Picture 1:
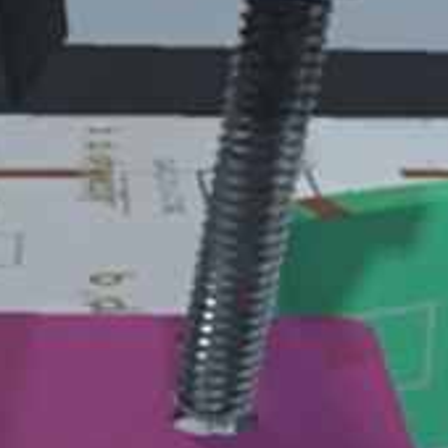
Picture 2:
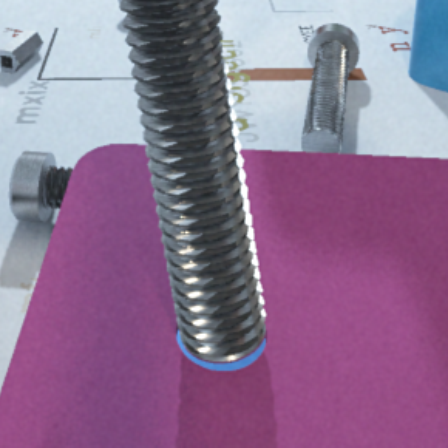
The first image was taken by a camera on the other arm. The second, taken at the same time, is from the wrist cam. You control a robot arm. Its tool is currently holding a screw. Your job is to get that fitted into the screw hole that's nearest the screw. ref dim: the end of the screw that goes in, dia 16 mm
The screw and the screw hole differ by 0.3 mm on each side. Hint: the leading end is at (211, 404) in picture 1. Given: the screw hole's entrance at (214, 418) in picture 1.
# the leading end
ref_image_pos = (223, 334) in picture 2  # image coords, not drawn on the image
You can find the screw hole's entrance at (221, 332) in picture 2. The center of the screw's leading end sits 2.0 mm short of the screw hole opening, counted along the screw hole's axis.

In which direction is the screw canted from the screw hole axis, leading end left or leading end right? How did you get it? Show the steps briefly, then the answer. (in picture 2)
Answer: Leading end at (223, 334)
50 mm back along its center line: (181, 80)
If it were straight, that would be at (226, 100)
The difference has a component of 46.5 px left
At about 6.35 px/mm, that's 46.5 / 6.35 = 7.3 mm
Its rear end leans asin(7.3 / 50) = 8° that way, so its leading end points right
Answer: right

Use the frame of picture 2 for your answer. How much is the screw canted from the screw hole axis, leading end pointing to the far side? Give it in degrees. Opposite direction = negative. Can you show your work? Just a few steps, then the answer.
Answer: If it were straight, the screw would be seen about 41° from end-on
It's seen about 50° from end-on
Its rear end leans 50 - 41 = 9° to the far side, so its leading end points to the near side
Answer: -9

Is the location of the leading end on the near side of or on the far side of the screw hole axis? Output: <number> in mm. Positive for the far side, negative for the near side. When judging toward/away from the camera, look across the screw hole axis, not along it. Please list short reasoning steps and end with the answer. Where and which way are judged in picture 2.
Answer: Picture 2: leading end at (223, 334), screw hole at (221, 332)
Picture 1: leading end at (211, 404), screw hole at (214, 418)
Let g be the gap along the axis, d the offset away from picture 2's camera, and s the offset to the right in picture 2
s ≈ 0.5 mm
In picture 2 it looks -0.3 mm out along the axis: 0.66 g + 0.75 d = -0.3
In picture 1 it looks 2.7 mm out along the axis: 0.92 g - 0.39 d - 0.01 s = 2.7
Solving: g = 2.0 mm, d = -2.2 mm
Answer: -2.2

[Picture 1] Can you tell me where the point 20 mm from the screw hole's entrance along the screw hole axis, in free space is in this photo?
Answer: (215, 320)

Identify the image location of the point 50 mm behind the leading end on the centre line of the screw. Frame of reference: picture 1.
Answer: (256, 167)

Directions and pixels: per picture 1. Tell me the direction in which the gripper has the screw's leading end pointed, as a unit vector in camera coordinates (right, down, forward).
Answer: [-0.22, 0.88, 0.41]

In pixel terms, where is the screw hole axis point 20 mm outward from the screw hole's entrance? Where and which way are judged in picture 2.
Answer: (221, 249)

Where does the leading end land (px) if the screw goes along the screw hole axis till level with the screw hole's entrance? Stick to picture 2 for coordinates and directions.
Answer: (223, 342)

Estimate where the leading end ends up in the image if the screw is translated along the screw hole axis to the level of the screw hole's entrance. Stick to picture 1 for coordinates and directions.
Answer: (211, 413)

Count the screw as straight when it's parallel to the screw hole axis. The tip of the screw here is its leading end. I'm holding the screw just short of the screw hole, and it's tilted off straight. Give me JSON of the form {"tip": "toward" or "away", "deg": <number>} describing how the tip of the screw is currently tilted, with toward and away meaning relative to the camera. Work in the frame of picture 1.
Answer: {"tip": "away", "deg": 8}

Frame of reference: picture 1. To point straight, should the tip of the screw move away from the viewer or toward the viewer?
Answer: toward

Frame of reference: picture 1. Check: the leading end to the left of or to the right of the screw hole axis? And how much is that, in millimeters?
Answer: left, 0.5 mm
